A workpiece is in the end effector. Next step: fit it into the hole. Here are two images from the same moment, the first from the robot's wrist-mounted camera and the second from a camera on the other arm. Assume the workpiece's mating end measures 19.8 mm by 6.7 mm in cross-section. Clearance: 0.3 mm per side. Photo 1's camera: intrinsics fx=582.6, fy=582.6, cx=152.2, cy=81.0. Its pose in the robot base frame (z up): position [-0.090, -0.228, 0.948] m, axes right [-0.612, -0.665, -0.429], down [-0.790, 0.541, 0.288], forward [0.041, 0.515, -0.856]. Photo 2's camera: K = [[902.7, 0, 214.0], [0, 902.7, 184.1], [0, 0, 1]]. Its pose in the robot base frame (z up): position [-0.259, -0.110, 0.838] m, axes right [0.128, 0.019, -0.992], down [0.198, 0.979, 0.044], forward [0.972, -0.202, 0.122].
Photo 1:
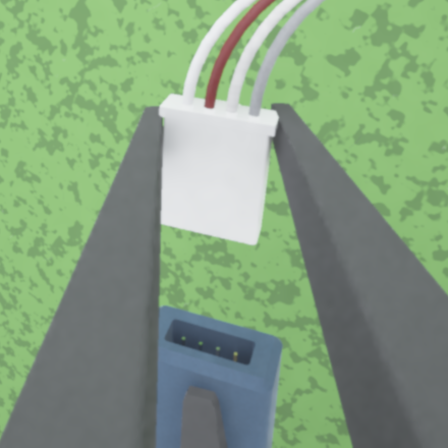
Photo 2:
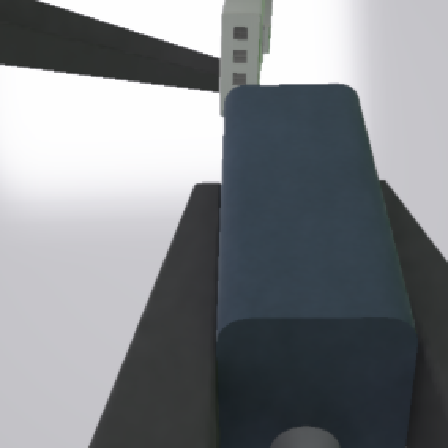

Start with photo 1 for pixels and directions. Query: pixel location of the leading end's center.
[209, 225]
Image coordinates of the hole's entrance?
[209, 341]
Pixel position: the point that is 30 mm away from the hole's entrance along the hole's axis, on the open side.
[214, 234]
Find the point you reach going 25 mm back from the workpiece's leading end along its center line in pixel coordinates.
[220, 110]
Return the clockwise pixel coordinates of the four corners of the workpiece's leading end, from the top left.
[166, 207], [261, 228], [255, 246], [156, 223]
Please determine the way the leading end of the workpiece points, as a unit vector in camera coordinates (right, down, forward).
[-0.05, 0.94, 0.33]
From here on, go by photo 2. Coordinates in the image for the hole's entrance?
[284, 184]
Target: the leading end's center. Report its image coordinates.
[239, 68]
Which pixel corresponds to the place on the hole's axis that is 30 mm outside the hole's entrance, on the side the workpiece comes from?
[276, 85]
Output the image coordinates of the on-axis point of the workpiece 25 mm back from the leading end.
[247, 8]
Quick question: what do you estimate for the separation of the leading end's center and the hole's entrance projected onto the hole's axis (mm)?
36.3 mm
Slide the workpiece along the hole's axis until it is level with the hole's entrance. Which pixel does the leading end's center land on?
[239, 183]
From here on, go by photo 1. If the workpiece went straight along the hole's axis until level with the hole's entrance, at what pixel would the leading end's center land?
[203, 361]
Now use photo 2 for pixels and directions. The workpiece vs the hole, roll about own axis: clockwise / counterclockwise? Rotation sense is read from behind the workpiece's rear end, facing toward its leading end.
Counterclockwise
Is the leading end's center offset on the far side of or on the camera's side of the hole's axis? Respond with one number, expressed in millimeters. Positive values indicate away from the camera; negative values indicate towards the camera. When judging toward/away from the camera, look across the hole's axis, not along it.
-0.5
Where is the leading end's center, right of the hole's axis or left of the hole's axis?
Left
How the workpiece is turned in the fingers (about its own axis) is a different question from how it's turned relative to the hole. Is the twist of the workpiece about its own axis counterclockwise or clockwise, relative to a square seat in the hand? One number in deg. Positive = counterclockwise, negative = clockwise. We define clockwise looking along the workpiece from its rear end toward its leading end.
-16
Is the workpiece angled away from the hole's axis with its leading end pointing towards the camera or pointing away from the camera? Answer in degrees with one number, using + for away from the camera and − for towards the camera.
2
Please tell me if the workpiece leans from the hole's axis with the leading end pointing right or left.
Left
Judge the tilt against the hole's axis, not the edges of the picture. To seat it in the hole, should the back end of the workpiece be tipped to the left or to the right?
left
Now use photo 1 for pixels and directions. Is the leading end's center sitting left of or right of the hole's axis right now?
Left
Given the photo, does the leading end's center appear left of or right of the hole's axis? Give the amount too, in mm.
Left, 1.2 mm
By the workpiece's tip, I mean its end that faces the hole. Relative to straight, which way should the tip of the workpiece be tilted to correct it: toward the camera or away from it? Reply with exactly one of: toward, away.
away
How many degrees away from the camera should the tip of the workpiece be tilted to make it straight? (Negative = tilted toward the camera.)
3°
